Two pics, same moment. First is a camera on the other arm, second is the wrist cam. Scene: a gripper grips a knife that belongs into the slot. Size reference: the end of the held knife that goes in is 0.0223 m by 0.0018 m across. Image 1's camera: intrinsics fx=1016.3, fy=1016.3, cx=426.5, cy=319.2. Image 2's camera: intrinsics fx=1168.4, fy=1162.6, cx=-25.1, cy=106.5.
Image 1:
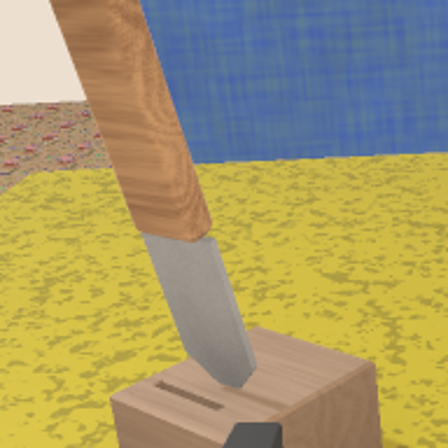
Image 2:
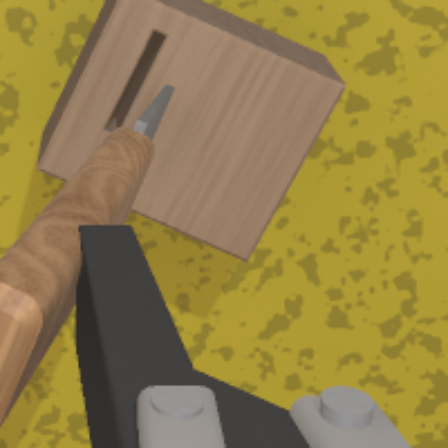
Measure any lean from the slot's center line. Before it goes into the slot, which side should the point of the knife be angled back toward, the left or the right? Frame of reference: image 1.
It should be angled back toward the left.
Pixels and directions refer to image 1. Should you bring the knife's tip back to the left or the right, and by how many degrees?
The left, 10°
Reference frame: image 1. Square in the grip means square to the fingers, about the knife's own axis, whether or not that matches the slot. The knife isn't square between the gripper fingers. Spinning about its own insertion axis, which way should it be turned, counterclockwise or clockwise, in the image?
counterclockwise
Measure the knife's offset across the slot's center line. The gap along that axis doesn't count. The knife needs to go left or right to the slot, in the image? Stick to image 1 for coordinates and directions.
Left
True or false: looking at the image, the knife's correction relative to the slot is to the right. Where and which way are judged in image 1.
False
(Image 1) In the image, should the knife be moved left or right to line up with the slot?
Left
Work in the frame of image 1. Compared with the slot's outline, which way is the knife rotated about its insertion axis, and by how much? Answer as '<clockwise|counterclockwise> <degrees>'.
counterclockwise 4
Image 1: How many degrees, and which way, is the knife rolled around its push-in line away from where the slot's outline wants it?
4° counterclockwise.
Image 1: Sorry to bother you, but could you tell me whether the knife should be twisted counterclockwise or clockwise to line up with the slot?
Clockwise
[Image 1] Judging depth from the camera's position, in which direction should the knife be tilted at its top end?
Away from the camera's position
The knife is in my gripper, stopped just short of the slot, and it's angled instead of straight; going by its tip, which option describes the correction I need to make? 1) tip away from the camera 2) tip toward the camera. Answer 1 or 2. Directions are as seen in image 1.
2
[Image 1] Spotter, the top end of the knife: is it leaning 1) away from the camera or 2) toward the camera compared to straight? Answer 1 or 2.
2
